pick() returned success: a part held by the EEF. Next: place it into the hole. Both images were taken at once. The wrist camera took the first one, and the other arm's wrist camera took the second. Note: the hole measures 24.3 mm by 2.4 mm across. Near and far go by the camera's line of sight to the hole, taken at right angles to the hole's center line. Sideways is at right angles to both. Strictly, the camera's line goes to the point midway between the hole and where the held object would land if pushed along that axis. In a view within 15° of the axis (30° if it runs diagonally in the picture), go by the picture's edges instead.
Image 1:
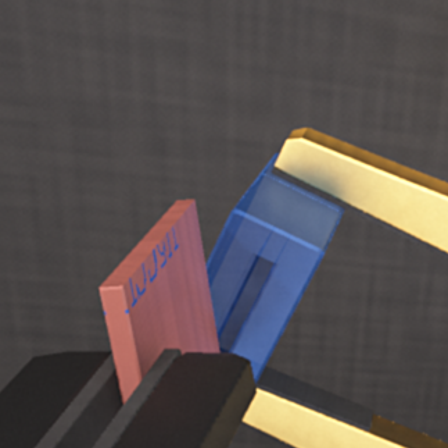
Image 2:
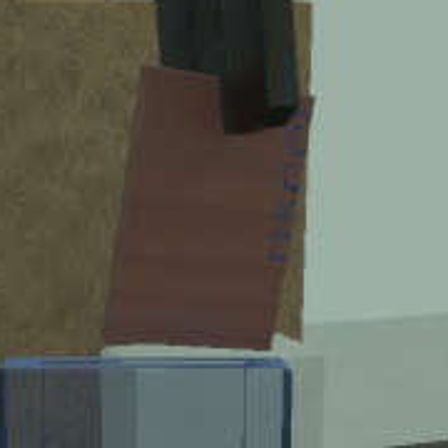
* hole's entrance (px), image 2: (144, 362)
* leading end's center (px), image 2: (188, 345)
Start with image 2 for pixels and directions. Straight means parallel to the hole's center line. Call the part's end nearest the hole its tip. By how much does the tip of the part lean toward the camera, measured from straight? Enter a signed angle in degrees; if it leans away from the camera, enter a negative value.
-3°
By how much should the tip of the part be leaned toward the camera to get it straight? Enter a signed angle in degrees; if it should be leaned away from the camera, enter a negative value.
3°
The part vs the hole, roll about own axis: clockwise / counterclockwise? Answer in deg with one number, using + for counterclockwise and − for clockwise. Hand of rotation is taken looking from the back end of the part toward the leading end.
31
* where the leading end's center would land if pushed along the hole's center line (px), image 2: (188, 357)
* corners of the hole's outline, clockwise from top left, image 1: (255, 257), (272, 265), (204, 399), (187, 392)
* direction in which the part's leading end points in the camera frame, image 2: [-0.15, 0.96, 0.25]
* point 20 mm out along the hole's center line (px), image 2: (144, 193)
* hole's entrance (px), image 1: (229, 331)
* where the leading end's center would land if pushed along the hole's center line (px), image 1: (204, 282)
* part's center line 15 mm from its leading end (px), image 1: (174, 332)
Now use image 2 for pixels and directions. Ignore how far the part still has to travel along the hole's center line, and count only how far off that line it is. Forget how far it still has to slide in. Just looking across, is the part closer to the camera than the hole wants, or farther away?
farther away
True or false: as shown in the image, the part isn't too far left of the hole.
True
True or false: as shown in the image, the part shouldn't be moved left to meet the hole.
False
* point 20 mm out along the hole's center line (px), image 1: (180, 415)
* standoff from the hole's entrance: 1.5 mm
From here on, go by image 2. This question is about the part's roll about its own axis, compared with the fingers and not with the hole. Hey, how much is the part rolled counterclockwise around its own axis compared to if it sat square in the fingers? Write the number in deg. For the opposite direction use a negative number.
1
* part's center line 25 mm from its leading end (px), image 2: (221, 140)
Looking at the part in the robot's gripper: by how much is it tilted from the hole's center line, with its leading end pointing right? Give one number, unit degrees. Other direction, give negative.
-9
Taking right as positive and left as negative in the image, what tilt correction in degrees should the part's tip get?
9°
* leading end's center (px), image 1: (201, 287)
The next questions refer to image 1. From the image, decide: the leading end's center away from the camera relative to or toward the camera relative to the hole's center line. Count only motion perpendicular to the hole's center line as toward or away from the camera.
toward
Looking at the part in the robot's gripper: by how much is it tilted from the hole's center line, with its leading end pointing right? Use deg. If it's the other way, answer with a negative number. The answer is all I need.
-2
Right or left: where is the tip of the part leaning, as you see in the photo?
left
